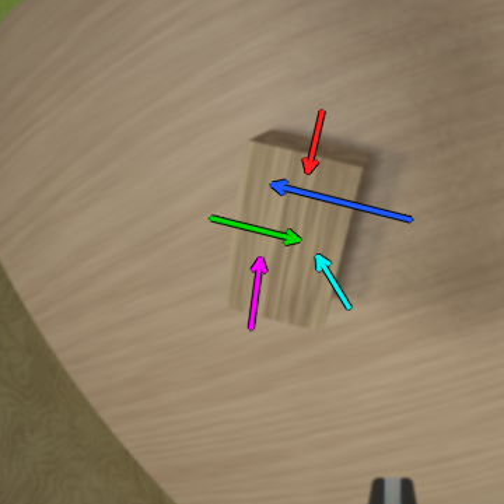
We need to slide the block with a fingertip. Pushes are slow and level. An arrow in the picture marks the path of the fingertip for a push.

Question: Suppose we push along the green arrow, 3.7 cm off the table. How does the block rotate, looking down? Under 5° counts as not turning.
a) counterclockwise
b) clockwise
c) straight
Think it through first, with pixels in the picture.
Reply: The push goes from [211, 218] to [298, 239].
In the picture, it goes mostly right.
The center of mass is at [294, 228]. Projected to the push's height, it's at [289, 237].
The push's line passes through the center of mass.
Pushing right, through the center of mass, slides it with almost no turn.
Answer: c
